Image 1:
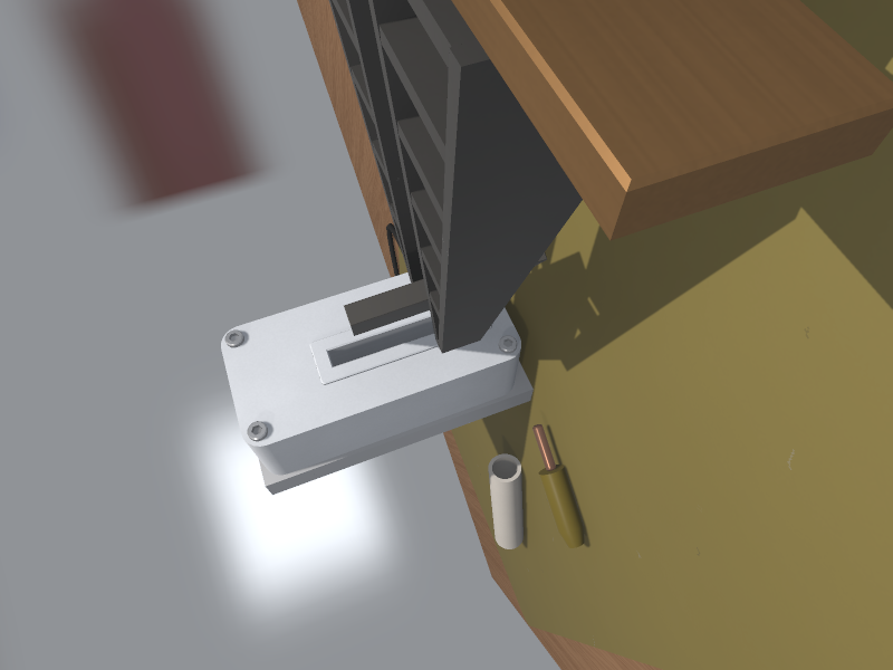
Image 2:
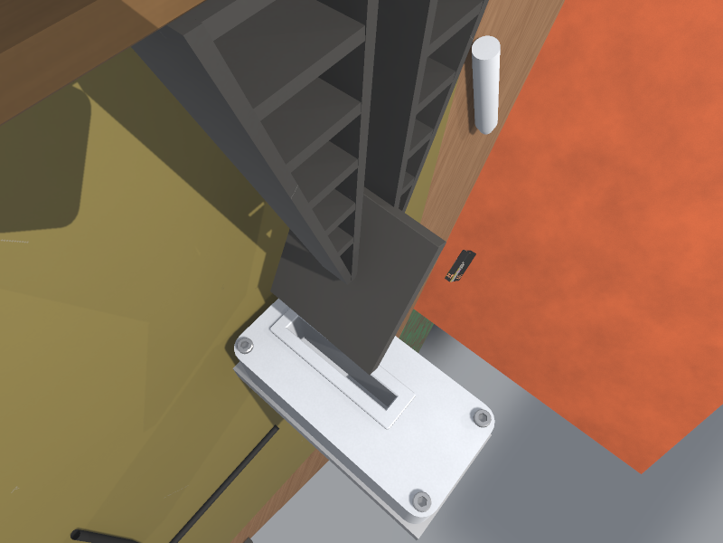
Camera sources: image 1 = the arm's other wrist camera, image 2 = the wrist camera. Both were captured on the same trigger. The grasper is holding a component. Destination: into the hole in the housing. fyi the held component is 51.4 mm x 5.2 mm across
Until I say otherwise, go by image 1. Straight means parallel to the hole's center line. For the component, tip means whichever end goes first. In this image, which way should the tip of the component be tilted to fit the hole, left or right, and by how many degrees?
Right, 4.8 degrees
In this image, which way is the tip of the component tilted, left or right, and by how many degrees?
Left, 4.8 degrees
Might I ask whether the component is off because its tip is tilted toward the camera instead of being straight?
No
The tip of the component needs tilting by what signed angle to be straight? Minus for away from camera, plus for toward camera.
+28.5°
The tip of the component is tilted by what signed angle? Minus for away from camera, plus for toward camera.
-28.5°
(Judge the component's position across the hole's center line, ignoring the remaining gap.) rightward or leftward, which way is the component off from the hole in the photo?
rightward
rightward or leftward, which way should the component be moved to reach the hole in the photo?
leftward
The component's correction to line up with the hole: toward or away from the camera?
Toward
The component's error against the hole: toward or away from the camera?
Away
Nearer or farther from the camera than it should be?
farther
